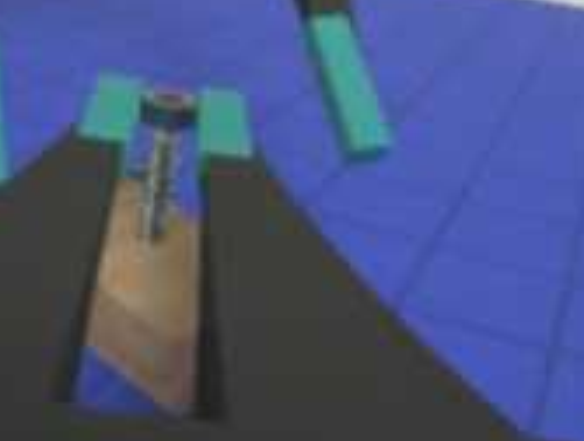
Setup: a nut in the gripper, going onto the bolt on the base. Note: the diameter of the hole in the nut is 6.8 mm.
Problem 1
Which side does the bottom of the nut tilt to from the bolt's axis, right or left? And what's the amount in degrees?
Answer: Left, 1°

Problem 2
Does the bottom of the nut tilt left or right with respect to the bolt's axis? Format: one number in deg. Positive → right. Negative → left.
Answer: -1

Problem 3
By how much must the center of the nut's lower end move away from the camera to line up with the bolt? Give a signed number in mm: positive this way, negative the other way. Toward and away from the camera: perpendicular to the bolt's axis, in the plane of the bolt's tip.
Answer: -1

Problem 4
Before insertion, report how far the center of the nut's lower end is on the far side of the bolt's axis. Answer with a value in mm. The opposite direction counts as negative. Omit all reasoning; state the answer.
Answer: 1
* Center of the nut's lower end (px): (166, 123)
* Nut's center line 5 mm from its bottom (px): (170, 98)
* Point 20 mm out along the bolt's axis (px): (178, 29)
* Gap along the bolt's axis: 2 mm
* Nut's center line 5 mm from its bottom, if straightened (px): (169, 98)
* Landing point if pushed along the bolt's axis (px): (165, 131)
